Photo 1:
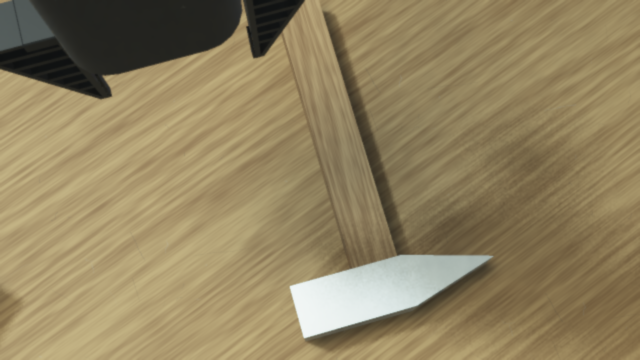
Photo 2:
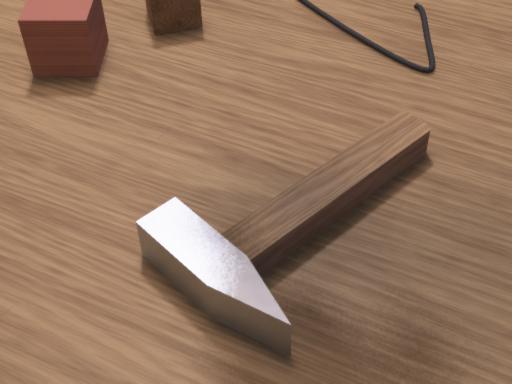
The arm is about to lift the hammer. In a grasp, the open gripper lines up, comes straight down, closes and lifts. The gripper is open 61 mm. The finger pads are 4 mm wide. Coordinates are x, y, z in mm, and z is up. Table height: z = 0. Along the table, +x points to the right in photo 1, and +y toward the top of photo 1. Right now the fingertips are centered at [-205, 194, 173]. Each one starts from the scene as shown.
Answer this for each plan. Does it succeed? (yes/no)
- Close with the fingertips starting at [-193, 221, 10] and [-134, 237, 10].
no
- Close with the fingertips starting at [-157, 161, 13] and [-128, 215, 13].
no
